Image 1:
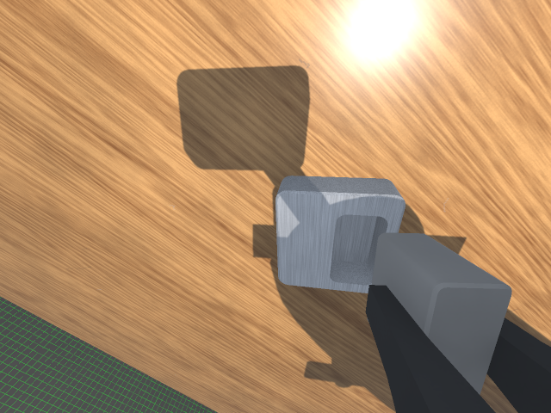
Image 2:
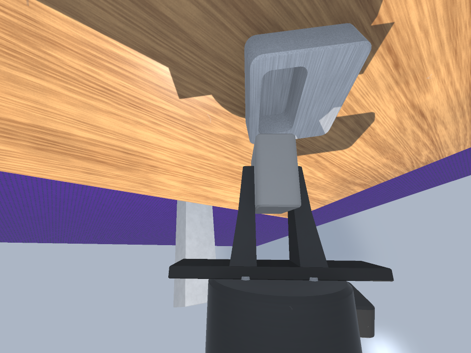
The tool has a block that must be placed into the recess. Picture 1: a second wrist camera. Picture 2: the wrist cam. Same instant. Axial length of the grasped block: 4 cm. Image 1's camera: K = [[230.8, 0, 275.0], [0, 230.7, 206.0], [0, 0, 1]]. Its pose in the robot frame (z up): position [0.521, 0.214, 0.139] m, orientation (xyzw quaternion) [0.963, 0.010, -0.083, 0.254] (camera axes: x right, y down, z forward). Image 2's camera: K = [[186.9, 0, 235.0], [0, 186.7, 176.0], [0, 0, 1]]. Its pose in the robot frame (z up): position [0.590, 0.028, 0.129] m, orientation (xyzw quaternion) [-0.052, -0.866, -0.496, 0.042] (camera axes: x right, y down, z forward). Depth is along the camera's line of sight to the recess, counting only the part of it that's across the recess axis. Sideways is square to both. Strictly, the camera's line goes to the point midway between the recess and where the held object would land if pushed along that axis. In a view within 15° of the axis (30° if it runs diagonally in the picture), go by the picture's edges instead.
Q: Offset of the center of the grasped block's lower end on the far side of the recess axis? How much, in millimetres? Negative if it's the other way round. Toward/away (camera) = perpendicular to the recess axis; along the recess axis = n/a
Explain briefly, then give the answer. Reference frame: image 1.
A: Image 1: leading end at (395, 279), recess at (356, 252)
Image 2: leading end at (269, 150), recess at (279, 106)
Let g be the gap along the axis, d the offset away from image 1's camera, and s the offset to the right in image 1
s ≈ 15.3 mm
In image 1 it looks 14.5 mm out along the axis: 0.65 g + 0.75 d - 0.06 s = 14.5
In image 2 it looks 23.3 mm out along the axis: 0.69 g - 0.73 d - 0.04 s = 23.3
Solving: g = 29.4 mm, d = -4.9 mm
Final answer: -4.9
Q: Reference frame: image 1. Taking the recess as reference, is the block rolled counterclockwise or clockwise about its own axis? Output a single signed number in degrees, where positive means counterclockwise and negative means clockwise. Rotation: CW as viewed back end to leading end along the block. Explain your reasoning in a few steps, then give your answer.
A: Across its leading end, its midline runs from (373, 279) to (416, 280)
Matched to the recess, that would run from (373, 279) to (417, 279)
So it's rolled about 1° clockwise
Final answer: -1
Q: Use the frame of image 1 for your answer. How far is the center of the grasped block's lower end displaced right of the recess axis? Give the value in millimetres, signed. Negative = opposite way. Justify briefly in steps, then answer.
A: Leading end at (395, 279), recess at (356, 252)
Gap along the axis ≈ 29.4 mm
Pushed straight in, it lands at (381, 241)
Its miss has a component of 27.1 px right
Scale that way ≈ 1.77 px/mm
Offset = 27.1 / 1.77 = 15.3 mm
Final answer: 15.3
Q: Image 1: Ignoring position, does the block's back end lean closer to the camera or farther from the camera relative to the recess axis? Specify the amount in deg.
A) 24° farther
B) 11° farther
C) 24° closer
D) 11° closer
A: D
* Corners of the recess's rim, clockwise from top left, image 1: (336, 213), (389, 216), (372, 286), (329, 281)
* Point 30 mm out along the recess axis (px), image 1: (364, 292)
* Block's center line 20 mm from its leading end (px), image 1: (419, 308)
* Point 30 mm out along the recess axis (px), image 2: (291, 138)
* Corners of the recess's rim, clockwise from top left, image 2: (262, 71), (310, 65), (291, 130), (257, 135)
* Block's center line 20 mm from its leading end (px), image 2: (270, 178)
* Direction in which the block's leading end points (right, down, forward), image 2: [0.01, -0.96, 0.27]
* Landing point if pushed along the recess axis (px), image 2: (261, 119)
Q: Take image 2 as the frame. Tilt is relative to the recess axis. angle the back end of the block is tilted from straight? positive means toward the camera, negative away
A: -11°
